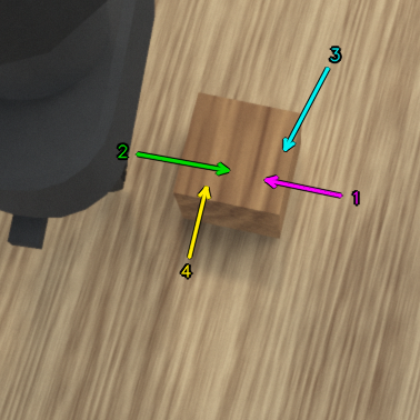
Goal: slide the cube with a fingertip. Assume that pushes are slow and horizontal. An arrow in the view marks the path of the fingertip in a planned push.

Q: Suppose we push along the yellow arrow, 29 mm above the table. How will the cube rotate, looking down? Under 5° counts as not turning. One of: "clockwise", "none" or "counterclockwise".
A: clockwise
